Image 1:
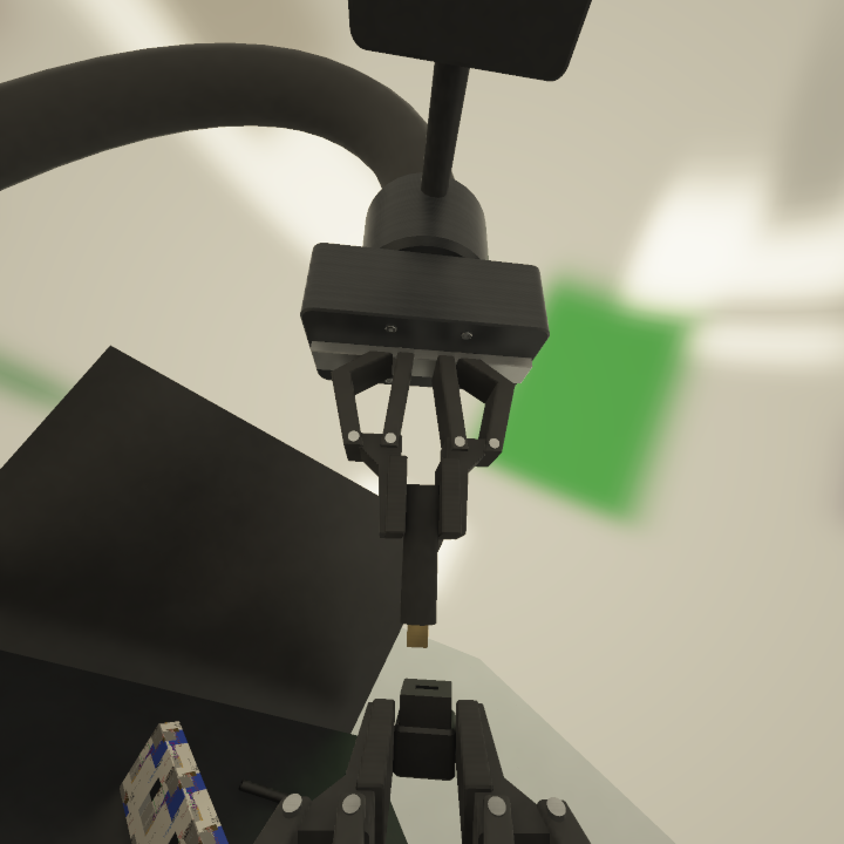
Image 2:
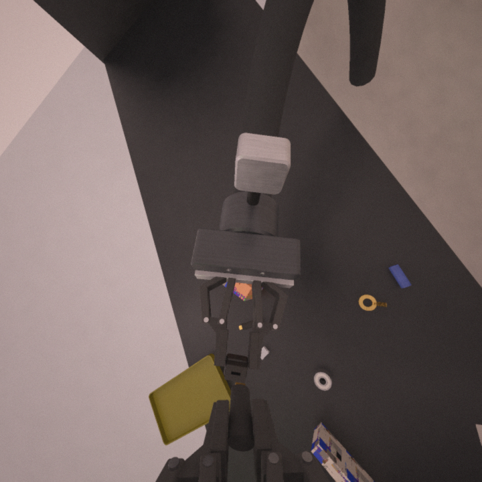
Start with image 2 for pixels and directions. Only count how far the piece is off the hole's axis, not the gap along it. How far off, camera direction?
2.6 mm too far from the camera.

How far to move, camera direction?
2.6 mm toward the camera.

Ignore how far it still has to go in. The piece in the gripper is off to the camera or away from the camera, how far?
Away from the camera, 2.6 mm.

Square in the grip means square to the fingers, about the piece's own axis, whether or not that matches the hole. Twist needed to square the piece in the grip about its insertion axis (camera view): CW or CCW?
CCW

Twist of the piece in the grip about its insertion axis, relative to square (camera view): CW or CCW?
CW

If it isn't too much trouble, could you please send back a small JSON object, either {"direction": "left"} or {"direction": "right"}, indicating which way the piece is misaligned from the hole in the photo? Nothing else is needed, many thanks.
{"direction": "right"}

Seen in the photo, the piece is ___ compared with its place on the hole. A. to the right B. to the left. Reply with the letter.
A

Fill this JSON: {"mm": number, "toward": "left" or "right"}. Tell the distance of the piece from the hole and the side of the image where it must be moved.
{"mm": 3.9, "toward": "left"}
